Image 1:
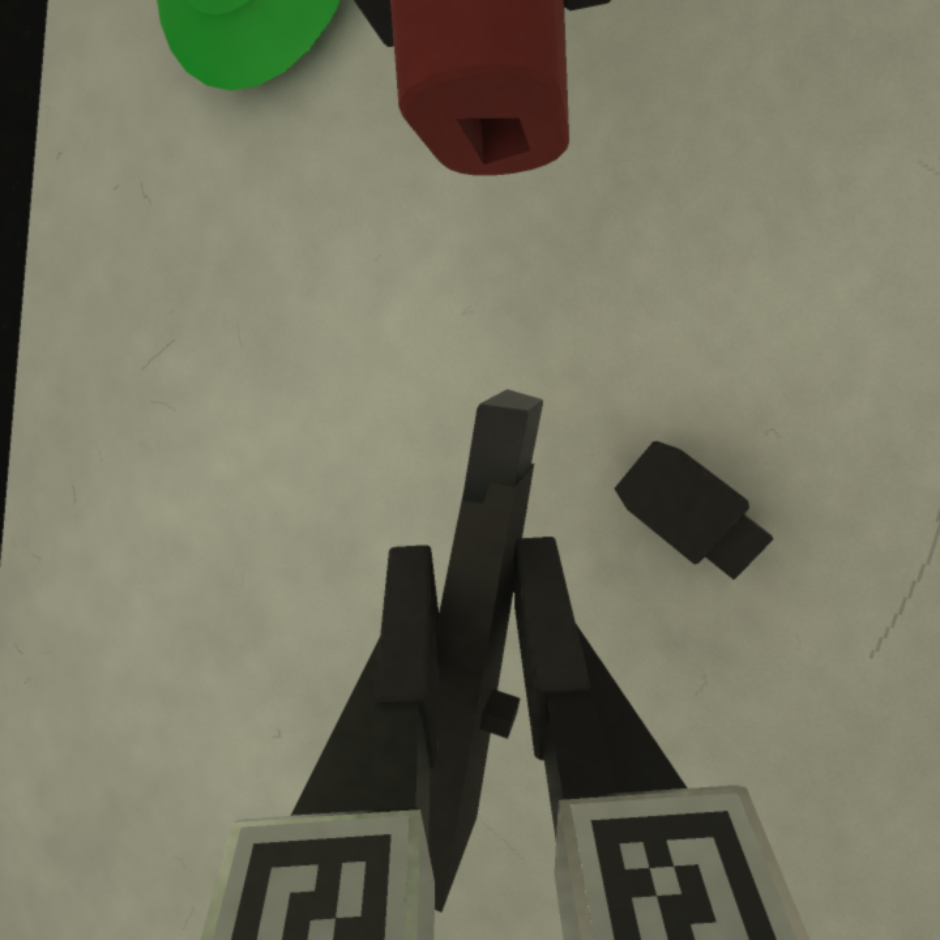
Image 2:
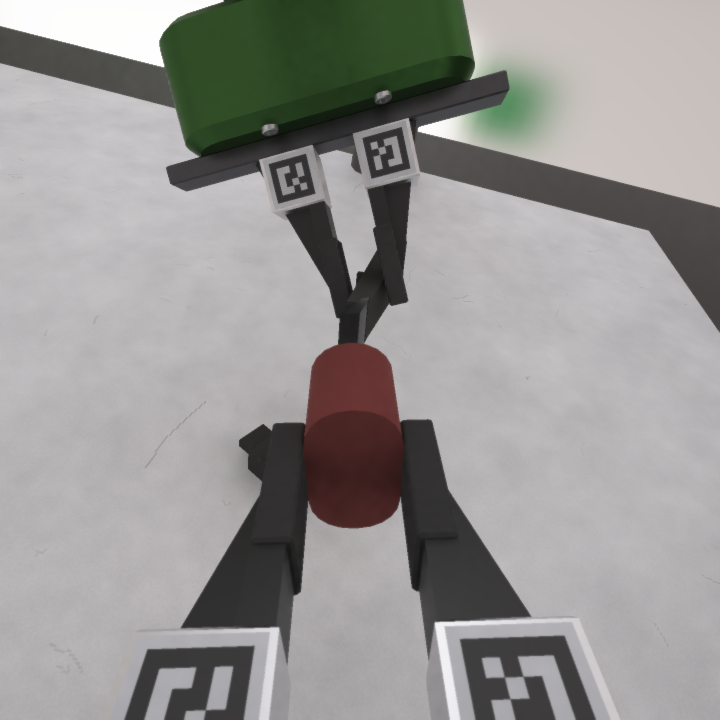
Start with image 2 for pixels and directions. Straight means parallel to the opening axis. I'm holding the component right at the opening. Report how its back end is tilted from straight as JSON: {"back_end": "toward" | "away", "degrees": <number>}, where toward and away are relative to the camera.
{"back_end": "away", "degrees": 7}
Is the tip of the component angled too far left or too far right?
Too far left
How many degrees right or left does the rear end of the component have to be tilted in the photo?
14° left.
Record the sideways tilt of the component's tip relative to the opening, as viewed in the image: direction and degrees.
Left, 14°
